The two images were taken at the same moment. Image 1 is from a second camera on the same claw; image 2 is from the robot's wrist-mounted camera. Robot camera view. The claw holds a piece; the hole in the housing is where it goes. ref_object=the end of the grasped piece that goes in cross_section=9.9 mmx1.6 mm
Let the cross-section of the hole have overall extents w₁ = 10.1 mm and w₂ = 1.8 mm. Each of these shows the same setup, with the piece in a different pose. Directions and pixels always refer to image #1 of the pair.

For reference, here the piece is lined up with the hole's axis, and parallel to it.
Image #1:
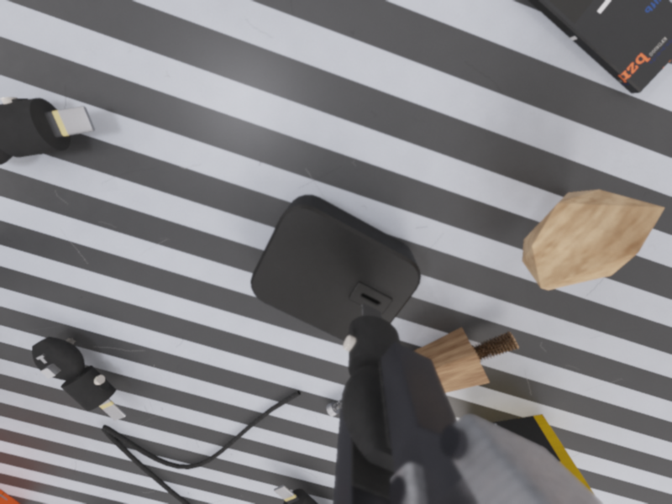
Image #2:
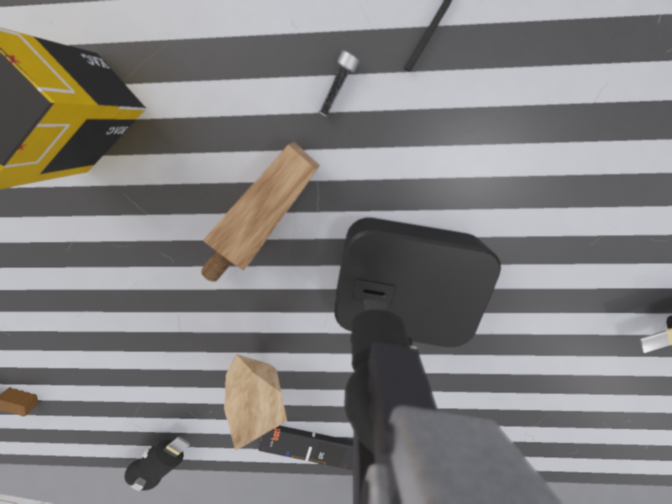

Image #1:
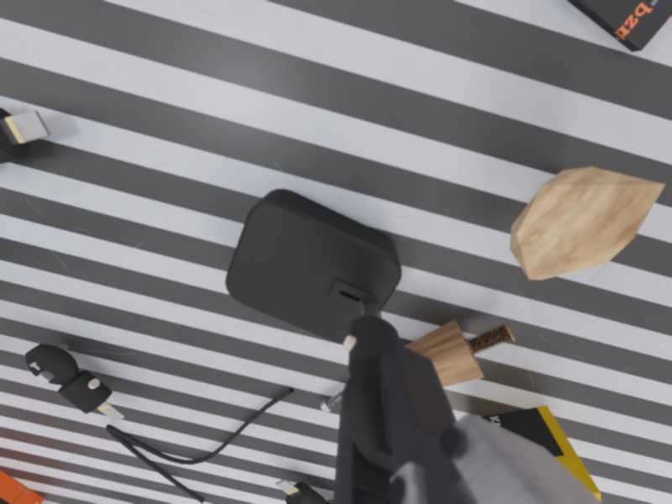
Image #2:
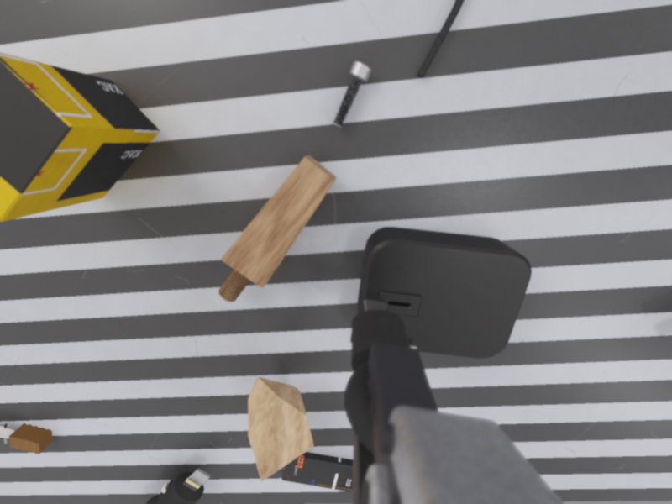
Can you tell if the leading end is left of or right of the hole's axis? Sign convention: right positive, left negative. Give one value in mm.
10

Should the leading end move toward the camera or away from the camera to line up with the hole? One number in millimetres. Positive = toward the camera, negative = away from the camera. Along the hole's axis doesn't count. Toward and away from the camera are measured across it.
5

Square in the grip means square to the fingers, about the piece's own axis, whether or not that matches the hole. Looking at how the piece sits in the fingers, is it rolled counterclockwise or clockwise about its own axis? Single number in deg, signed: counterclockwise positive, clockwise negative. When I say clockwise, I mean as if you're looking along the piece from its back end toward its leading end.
0
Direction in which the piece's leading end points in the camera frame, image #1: [0.05, -0.39, 0.92]

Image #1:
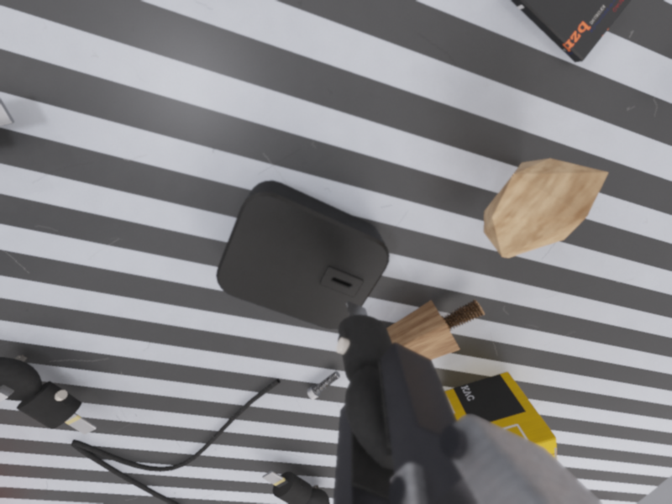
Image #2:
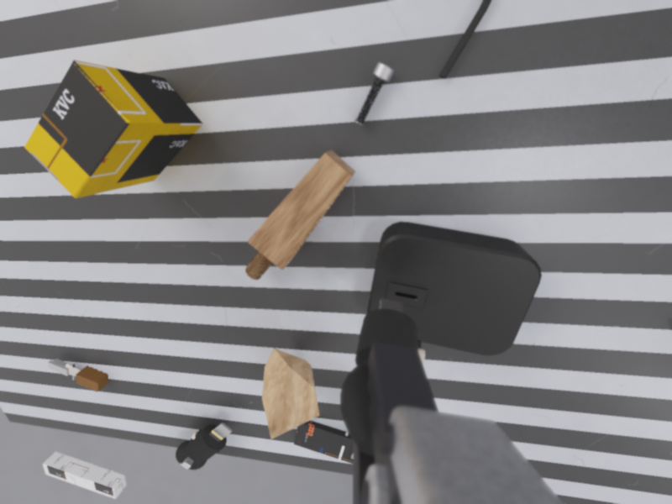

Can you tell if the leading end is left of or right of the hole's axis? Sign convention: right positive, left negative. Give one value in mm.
4

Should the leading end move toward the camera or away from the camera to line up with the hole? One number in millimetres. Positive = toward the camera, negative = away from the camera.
6

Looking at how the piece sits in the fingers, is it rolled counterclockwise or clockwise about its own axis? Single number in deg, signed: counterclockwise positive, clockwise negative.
0
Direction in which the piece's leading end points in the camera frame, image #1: [-0.10, -0.43, 0.90]

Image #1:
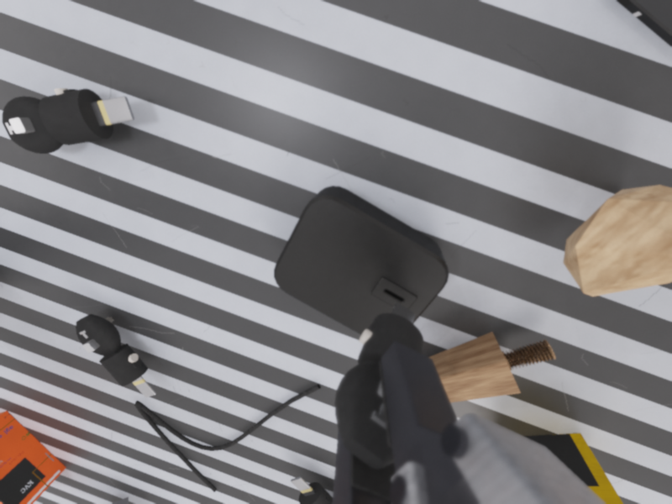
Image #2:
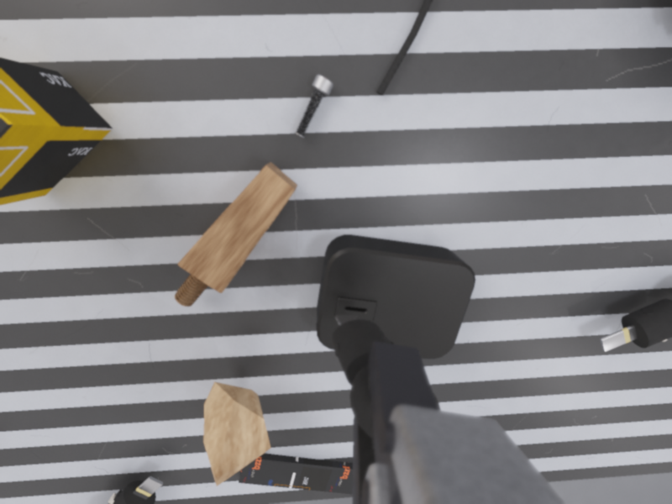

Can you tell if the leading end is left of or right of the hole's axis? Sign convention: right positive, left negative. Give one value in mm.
5

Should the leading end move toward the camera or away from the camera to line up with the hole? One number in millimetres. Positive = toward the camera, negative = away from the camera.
3

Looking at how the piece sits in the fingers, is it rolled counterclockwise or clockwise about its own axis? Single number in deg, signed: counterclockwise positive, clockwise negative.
-1
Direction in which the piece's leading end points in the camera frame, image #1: [0.35, -0.38, 0.86]

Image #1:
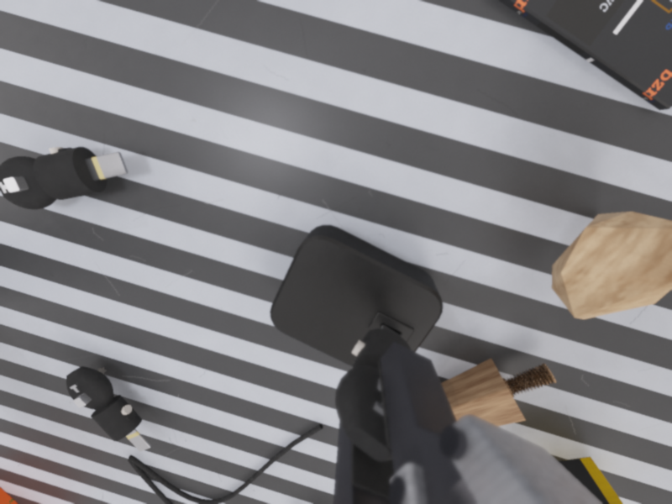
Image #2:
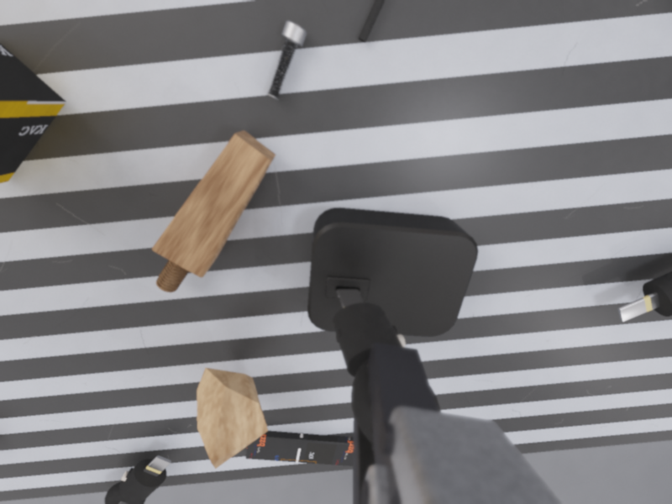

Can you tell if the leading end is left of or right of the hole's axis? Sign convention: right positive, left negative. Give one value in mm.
0

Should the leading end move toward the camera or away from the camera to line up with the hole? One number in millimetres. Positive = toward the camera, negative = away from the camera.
0

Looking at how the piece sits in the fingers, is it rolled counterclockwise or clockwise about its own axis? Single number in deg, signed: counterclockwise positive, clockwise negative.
1
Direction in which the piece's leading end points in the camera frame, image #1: [0.26, -0.17, 0.95]

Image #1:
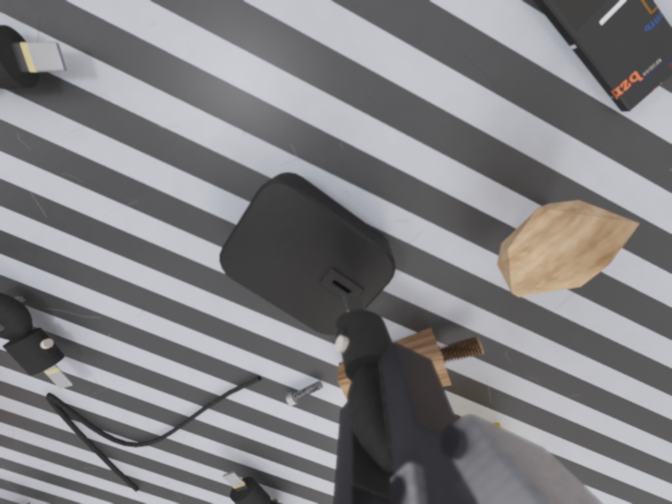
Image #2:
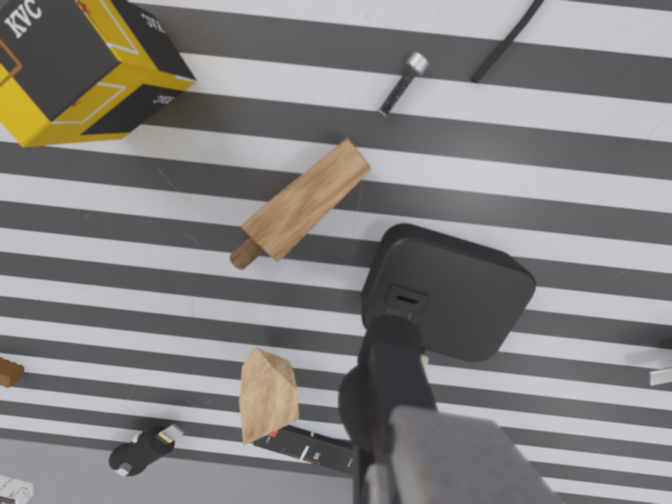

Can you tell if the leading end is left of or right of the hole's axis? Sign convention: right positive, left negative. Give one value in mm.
5

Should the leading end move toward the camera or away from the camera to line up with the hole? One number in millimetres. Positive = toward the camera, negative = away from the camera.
0

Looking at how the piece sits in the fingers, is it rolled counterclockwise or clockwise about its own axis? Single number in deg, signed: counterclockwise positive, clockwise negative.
0
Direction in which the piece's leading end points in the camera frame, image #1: [-0.14, -0.52, 0.84]
